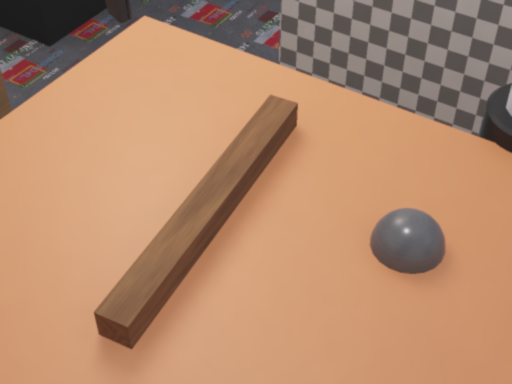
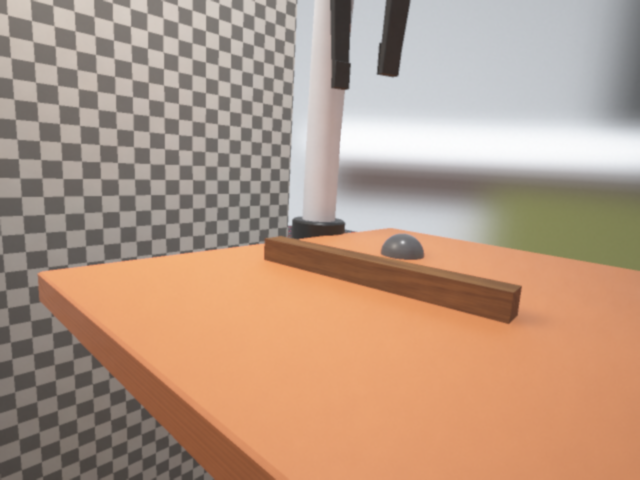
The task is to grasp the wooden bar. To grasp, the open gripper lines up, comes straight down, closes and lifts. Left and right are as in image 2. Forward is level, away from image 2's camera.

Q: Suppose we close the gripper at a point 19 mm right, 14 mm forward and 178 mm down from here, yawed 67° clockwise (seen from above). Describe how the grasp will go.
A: It's held firmly, and lifts cleanly.
